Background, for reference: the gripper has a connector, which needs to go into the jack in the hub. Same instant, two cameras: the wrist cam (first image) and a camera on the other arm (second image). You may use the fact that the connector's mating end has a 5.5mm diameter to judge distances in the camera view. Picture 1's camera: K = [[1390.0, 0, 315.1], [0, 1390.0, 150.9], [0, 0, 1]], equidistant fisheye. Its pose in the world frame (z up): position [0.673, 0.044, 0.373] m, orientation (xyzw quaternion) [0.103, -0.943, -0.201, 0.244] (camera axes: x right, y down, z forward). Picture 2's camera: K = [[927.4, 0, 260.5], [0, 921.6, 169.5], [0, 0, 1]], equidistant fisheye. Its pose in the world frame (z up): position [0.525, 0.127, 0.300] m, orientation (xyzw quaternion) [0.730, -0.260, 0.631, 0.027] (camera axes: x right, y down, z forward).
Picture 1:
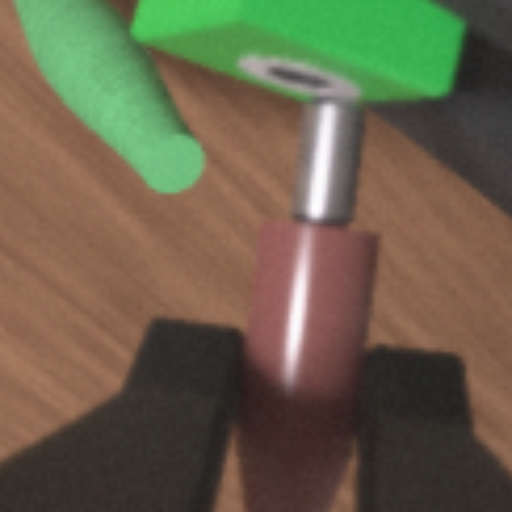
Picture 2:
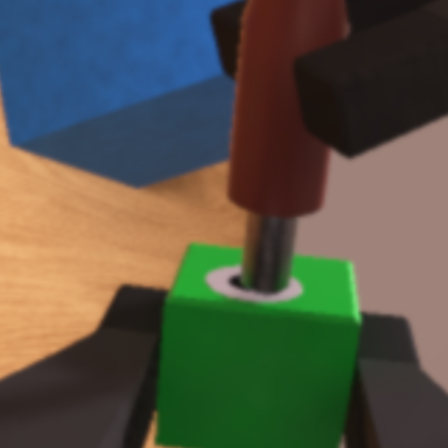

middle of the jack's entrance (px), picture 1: x=300, y=78
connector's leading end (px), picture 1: x=336, y=100
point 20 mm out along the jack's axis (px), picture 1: x=241, y=305
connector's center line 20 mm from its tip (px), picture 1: x=307, y=331
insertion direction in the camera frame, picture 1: [0.24, -0.96, 0.15]
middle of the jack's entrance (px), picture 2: x=253, y=283
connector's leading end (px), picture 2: x=264, y=287
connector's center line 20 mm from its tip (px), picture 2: x=284, y=115
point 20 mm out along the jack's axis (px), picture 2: x=273, y=111
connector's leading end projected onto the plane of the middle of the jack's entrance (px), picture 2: x=263, y=295
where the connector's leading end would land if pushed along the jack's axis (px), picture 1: x=338, y=89
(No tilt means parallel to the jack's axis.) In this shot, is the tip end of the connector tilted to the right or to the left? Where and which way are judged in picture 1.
It's tilted to the left.
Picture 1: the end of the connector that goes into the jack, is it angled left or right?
left
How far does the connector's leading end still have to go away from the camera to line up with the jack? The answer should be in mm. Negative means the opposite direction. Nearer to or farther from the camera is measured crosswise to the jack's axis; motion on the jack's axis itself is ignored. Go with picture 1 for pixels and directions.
-0.5
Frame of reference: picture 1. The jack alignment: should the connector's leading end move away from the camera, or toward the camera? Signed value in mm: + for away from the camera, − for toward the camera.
-0.5
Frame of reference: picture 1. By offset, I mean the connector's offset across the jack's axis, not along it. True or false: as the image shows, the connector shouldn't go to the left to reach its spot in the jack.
False
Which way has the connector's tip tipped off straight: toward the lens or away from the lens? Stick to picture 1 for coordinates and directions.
Toward the lens, by 4°.
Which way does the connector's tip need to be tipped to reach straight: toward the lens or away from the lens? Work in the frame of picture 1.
Away from the lens, by 4°.
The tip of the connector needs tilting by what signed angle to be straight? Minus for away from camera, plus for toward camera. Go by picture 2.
+8°
